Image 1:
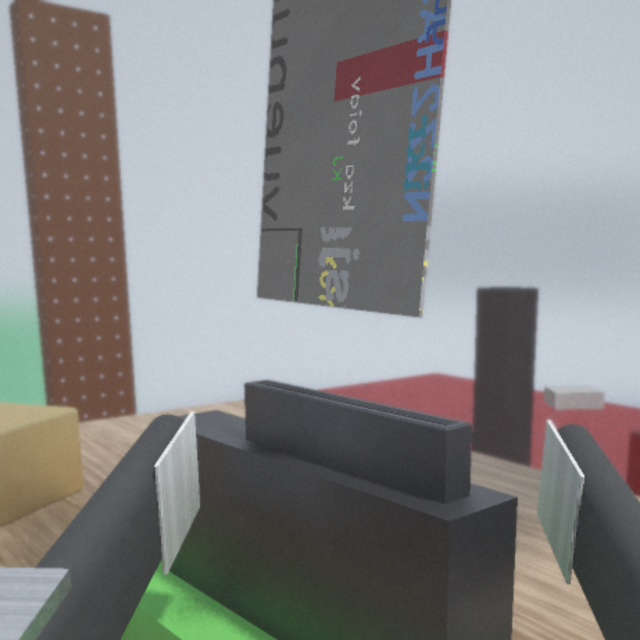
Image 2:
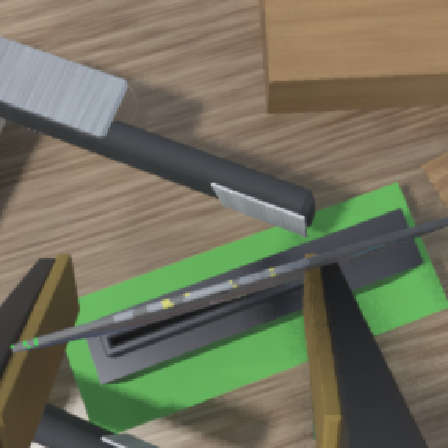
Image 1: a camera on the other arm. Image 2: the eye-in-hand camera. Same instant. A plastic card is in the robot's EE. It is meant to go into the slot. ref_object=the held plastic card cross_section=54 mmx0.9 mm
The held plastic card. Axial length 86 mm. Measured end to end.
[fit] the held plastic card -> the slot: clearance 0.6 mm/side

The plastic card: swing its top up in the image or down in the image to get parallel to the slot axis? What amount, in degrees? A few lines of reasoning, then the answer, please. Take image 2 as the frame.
Leading end at (235, 296)
50 mm back along its center line: (238, 290)
If it were straight, that would be at (234, 262)
The difference has a component of 27.6 px down in the image
At about 5.94 px/mm, that's 27.6 / 5.94 = 4.6 mm
Its top leans asin(4.6 / 50) = 5° that way, so its leading end points up in the image
Final answer: up, 5 degrees

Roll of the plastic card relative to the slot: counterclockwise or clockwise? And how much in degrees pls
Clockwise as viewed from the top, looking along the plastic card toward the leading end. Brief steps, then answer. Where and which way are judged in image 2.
Across its leading end, its midline runs from (132, 326) to (337, 265)
Matched to the slot, that would run from (134, 333) to (335, 259)
So it's rolled about 4° clockwise
Final answer: clockwise, 4 degrees

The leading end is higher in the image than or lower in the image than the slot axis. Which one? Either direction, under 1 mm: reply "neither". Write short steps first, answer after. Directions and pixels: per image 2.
Leading end at (235, 296), slot at (210, 305)
Gap along the axis ≈ 17.5 mm
Pushed straight in, it lands at (236, 303)
Its miss has a component of 1.8 px up in the image
Scale that way ≈ 3.78 px/mm
Offset = 1.8 / 3.78 = 0.5 mm
Final answer: neither

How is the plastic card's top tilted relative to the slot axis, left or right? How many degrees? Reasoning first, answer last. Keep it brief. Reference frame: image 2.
Leading end at (235, 296)
50 mm back along its center line: (238, 290)
If it were straight, that would be at (234, 262)
The difference has a component of 4.6 px right
At about 6.0 px/mm, that's 4.6 / 6.0 = 0.8 mm
Its top leans asin(0.8 / 50) = 1° that way, so its leading end points left
Final answer: right, 1 degree

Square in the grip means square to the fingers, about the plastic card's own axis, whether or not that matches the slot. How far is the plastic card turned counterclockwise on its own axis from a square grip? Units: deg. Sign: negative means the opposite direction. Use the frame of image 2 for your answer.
+17
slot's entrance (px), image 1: (343, 399)
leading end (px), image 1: (328, 306)
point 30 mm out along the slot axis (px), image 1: (341, 240)
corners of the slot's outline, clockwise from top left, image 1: (258, 382), (266, 381), (452, 422), (444, 423)
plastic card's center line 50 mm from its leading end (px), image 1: (347, 35)
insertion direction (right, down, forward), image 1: [0.00, 0.98, 0.21]
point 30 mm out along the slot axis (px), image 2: (204, 291)
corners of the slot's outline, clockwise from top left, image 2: (110, 338), (304, 266), (307, 273), (112, 345)
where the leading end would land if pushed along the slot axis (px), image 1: (329, 393)

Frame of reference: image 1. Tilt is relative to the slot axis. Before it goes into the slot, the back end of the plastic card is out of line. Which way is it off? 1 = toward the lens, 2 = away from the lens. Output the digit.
2

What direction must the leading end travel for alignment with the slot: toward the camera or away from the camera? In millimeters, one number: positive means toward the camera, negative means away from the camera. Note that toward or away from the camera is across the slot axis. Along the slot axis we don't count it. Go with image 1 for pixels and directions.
+6.3

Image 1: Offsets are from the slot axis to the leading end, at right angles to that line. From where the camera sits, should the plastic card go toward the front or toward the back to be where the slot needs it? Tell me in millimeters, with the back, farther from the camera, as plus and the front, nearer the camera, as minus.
-6.3 mm
